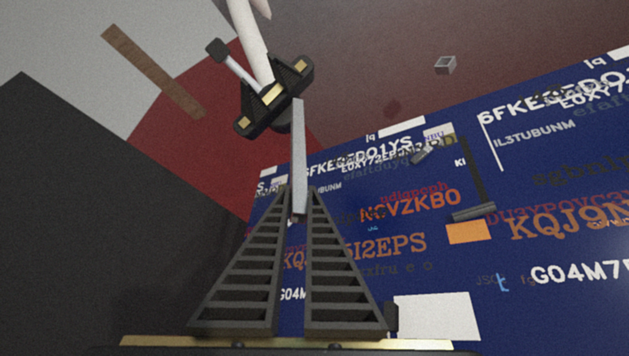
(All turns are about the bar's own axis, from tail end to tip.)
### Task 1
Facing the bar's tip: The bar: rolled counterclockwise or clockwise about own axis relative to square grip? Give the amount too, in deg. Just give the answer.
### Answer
13.4° counterclockwise
